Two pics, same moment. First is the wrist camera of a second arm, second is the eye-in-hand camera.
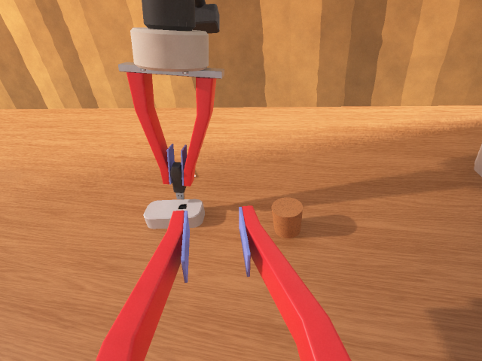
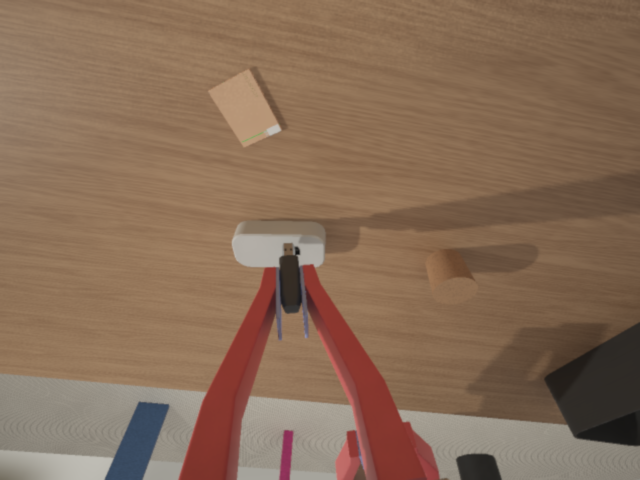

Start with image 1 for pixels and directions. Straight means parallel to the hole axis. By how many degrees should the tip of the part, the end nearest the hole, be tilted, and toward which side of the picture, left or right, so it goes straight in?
5° to the right
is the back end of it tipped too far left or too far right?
right
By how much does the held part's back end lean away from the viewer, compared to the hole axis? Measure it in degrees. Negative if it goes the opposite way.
-9
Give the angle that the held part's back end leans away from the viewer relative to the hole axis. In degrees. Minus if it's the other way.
-9
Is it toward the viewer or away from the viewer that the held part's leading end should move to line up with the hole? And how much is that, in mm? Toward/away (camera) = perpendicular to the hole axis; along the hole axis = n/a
9 mm toward
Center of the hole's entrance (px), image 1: (182, 206)
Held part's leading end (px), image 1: (181, 197)
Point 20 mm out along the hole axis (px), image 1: (178, 191)
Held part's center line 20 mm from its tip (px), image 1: (179, 183)
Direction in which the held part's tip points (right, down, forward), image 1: [-0.03, 0.74, 0.67]
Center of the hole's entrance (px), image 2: (293, 250)
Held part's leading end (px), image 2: (288, 246)
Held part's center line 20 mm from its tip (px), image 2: (289, 272)
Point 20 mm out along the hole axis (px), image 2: (290, 273)
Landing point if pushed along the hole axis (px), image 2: (289, 240)
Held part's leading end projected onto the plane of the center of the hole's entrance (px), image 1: (182, 201)
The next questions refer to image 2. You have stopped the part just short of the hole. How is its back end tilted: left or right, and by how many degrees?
Right, 9°
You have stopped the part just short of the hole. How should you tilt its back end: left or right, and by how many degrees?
Left, 9°
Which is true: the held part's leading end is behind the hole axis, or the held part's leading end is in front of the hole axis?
In front
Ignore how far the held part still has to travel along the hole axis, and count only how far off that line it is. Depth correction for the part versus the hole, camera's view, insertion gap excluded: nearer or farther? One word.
farther
